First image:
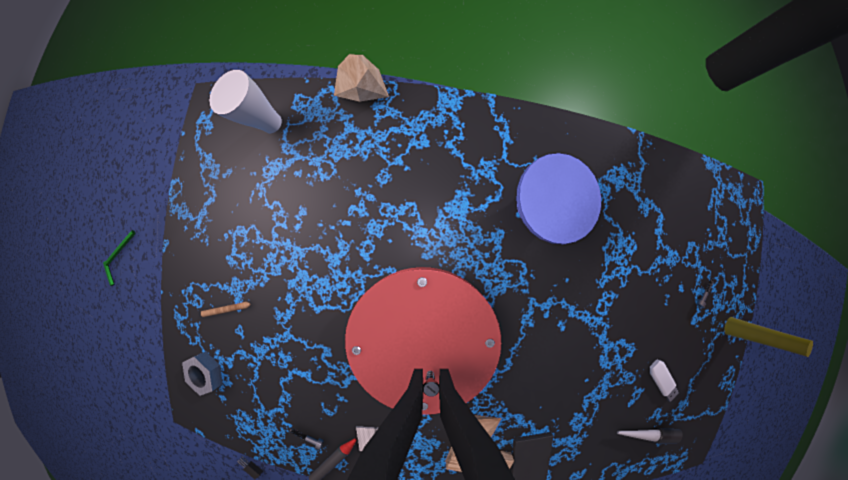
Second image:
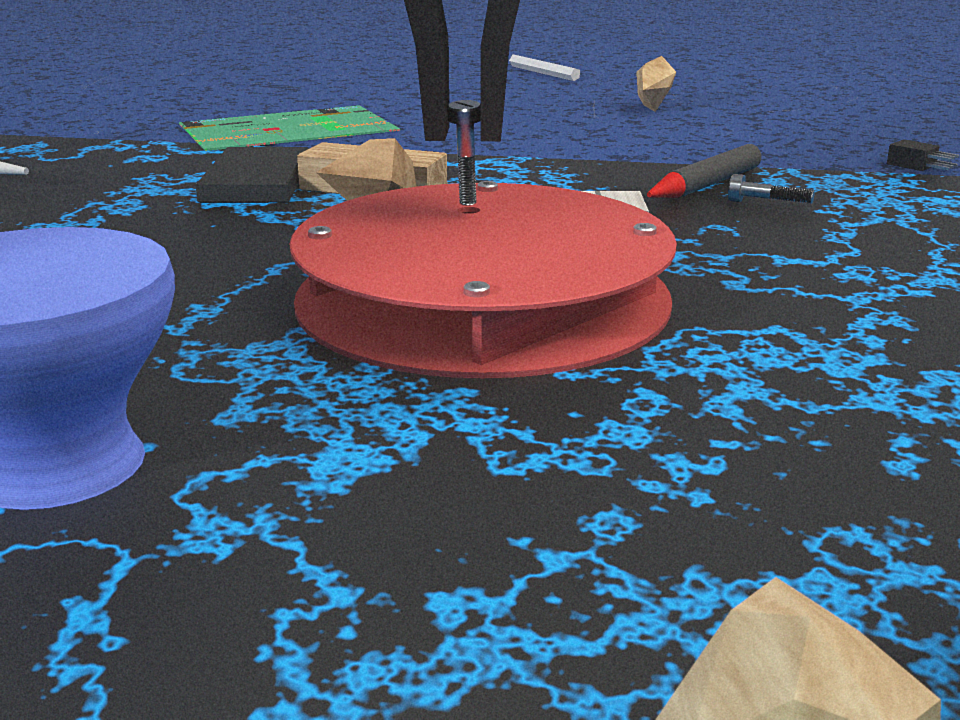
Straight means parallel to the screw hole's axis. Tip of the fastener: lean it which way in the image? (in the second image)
Left
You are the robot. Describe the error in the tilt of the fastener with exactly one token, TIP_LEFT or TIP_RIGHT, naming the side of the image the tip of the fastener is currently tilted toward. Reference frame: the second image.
TIP_RIGHT
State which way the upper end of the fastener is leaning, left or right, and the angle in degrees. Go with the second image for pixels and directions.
Left, 2 degrees
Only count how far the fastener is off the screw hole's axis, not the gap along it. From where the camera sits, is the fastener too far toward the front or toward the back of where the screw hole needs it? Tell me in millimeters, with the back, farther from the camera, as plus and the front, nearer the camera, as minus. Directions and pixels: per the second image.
-5 mm
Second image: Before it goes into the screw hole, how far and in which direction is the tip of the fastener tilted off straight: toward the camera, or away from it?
5° away from the camera
